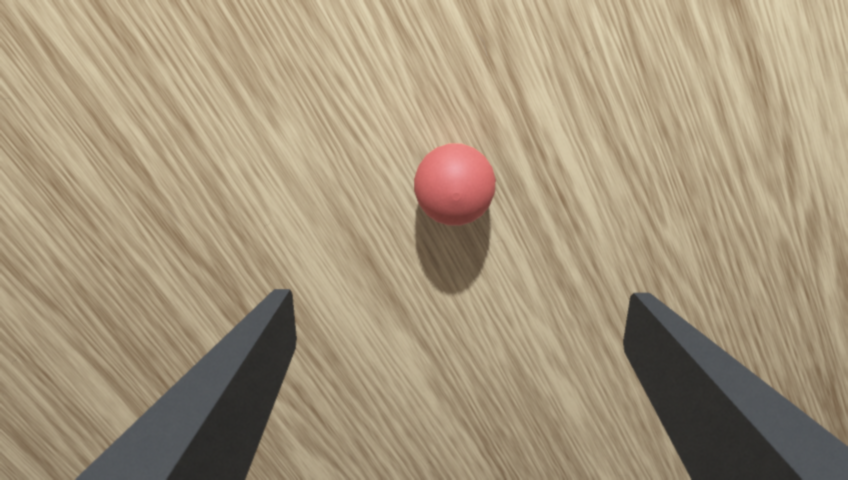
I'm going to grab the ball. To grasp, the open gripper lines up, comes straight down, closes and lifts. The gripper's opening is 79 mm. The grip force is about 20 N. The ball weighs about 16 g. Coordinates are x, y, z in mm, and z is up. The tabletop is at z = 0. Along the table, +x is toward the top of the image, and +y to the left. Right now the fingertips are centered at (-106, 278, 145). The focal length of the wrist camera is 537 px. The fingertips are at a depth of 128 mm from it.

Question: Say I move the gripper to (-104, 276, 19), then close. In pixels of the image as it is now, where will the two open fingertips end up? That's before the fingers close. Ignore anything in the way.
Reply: (365, 176) and (538, 177)

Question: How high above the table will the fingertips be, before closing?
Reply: 19 mm

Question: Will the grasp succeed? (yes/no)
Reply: yes

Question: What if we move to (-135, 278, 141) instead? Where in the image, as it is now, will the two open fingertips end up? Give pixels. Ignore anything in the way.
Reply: (307, 407) and (607, 411)

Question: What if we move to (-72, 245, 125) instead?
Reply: (434, 157) and (753, 159)

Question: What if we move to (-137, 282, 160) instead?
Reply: (274, 465) and (615, 470)

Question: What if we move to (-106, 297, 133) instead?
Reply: (231, 293) and (535, 296)

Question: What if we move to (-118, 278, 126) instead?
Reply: (314, 321) and (598, 324)

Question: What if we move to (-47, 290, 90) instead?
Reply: (279, 47) and (548, 48)

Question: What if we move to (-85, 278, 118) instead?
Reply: (311, 198) and (603, 200)

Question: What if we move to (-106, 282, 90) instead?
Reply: (322, 234) and (558, 236)
